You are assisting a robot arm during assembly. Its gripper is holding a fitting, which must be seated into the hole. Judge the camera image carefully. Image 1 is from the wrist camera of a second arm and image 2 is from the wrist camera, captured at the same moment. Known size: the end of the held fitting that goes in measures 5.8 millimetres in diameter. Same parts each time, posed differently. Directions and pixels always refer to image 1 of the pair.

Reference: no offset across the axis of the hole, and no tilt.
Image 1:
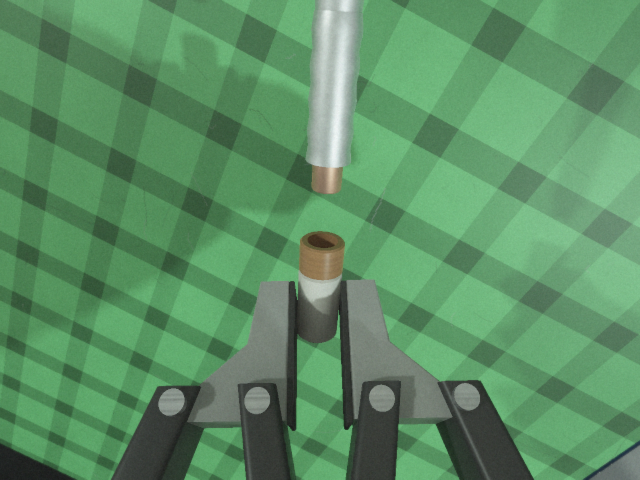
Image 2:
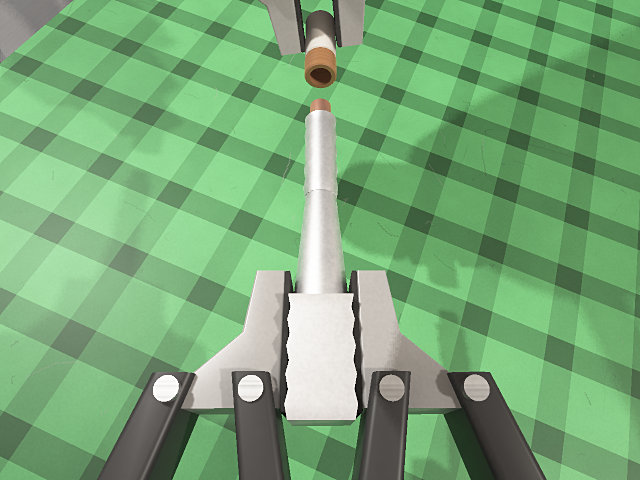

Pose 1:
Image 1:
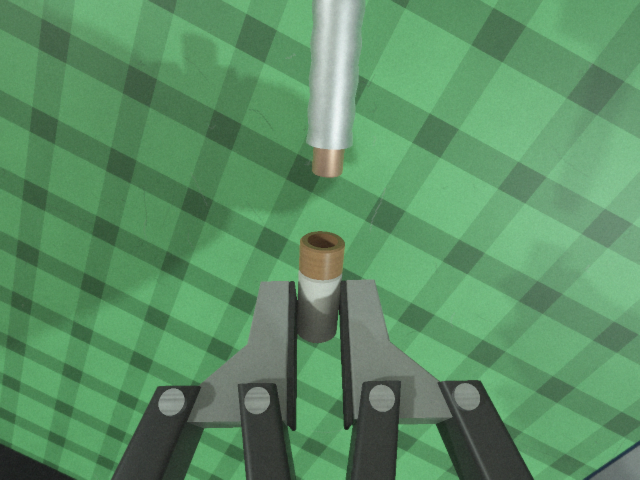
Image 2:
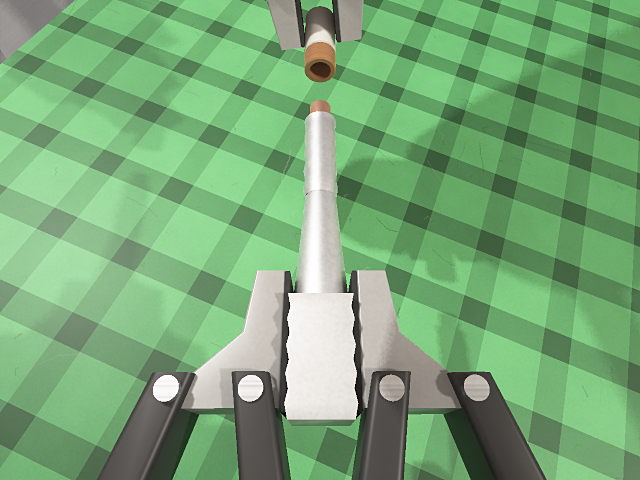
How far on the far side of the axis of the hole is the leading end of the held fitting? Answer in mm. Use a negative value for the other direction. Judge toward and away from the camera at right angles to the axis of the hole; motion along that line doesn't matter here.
-0.2

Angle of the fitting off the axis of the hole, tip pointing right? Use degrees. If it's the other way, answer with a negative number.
0

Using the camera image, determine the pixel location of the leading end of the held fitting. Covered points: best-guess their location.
[327, 172]

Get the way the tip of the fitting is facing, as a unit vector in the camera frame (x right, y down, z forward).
[-0.06, 0.88, 0.47]

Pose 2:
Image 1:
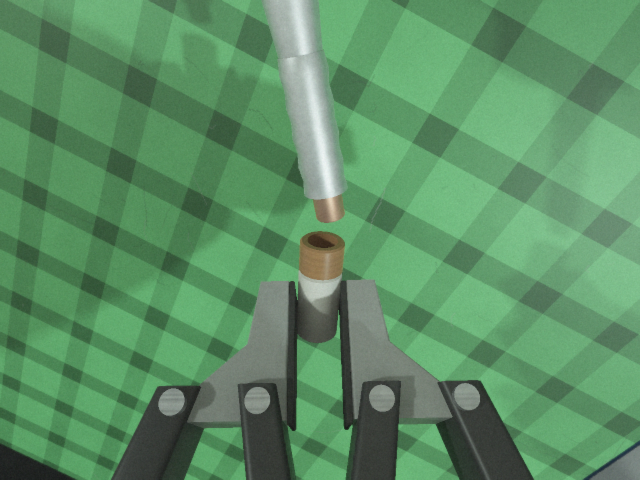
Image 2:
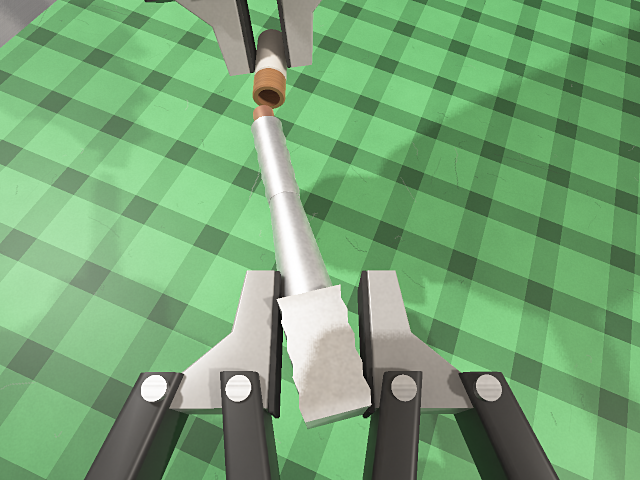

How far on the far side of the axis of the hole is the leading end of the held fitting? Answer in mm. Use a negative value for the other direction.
-0.1

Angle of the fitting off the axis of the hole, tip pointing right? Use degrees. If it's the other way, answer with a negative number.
14

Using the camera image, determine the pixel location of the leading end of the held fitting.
[330, 216]

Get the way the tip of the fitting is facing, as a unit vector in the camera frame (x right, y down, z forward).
[0.18, 0.87, 0.46]

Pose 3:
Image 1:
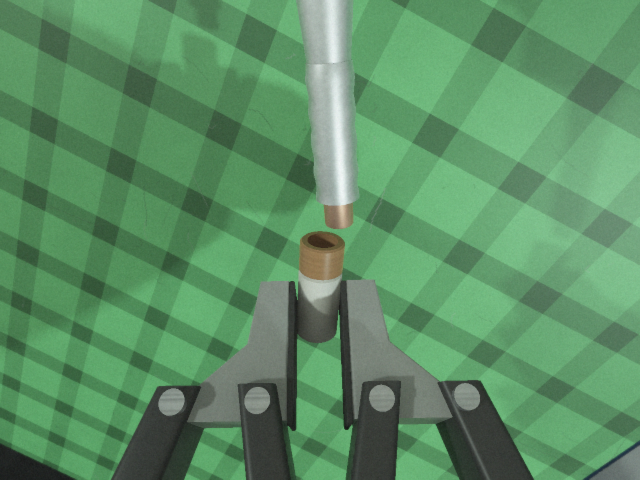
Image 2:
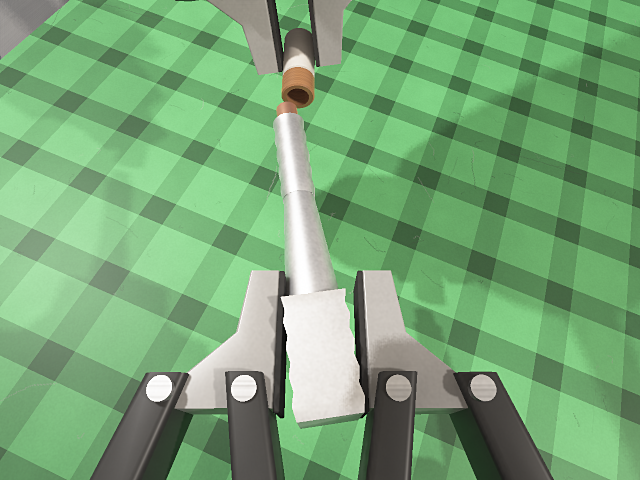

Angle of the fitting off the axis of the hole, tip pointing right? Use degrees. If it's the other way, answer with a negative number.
8

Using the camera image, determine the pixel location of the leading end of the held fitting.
[339, 223]

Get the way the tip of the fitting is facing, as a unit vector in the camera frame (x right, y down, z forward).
[0.08, 0.88, 0.46]

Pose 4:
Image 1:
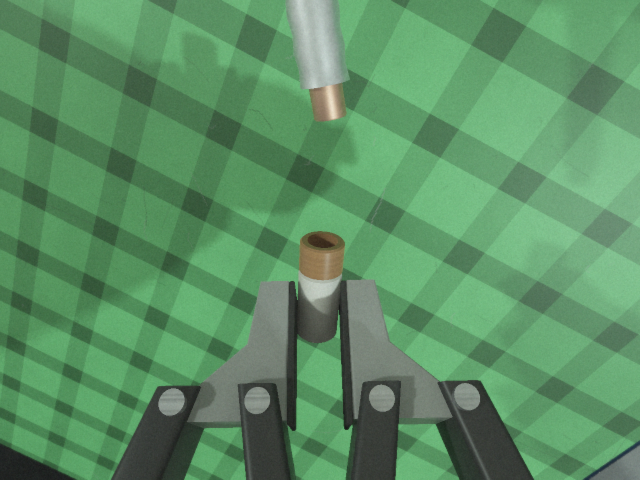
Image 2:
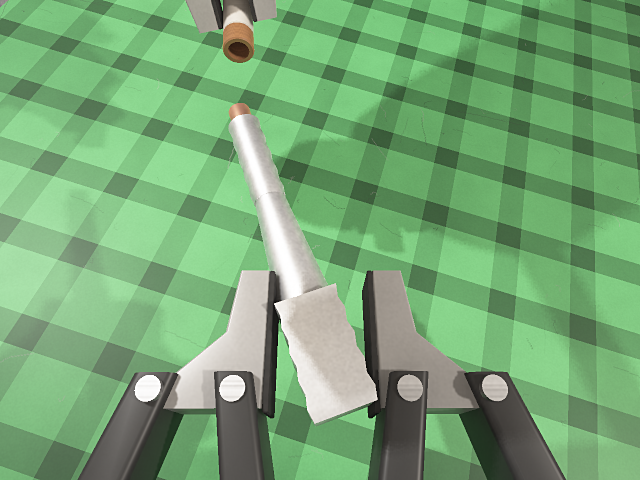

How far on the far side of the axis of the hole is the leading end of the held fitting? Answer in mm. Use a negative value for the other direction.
-1.4

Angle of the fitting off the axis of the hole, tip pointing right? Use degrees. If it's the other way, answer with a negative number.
14

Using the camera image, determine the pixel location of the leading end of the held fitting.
[330, 117]

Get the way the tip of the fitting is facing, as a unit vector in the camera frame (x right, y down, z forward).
[0.18, 0.89, 0.42]

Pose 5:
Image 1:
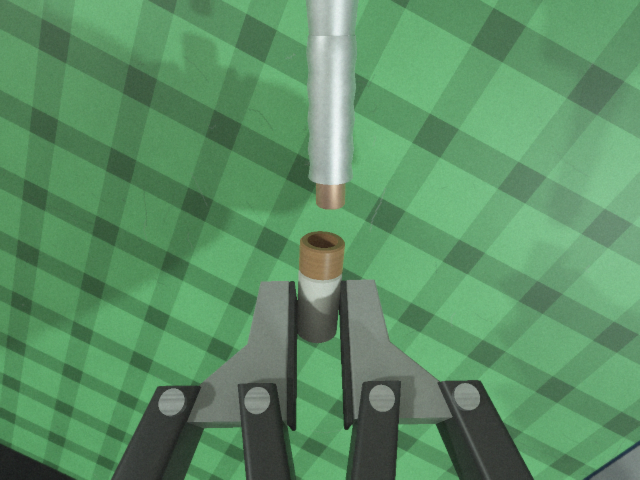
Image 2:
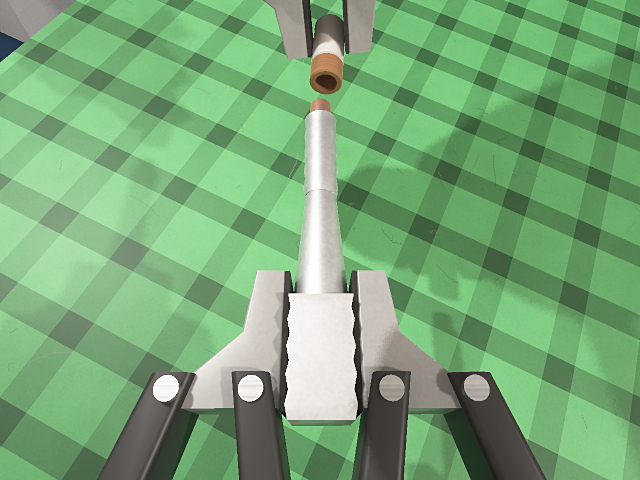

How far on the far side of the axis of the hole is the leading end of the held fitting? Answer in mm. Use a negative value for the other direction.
0.6

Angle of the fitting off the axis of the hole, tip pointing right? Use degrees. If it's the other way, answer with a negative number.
4

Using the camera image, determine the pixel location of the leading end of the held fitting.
[330, 204]

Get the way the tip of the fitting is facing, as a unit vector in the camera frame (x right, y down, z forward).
[0.00, 0.88, 0.47]
